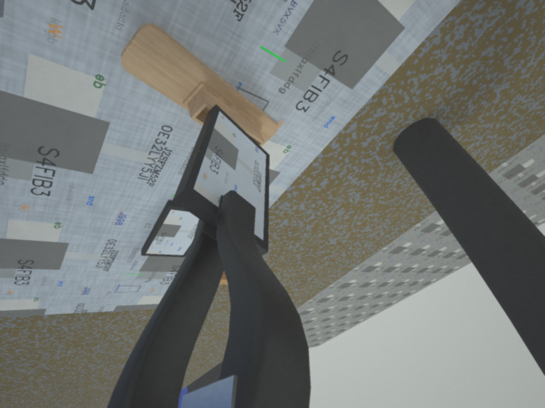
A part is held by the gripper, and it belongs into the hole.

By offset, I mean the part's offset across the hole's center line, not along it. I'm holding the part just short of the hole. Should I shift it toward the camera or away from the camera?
I should shift it away from the camera.
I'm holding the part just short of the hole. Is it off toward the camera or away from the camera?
It's off toward the camera.
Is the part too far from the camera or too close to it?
Too close to the camera, by 5 mm.
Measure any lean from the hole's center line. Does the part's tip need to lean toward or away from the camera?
It needs to lean toward the camera.
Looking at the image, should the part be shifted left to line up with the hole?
Yes
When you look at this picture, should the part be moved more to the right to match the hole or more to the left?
left
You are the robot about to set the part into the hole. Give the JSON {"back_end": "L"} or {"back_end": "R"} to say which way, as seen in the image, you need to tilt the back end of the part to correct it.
{"back_end": "R"}
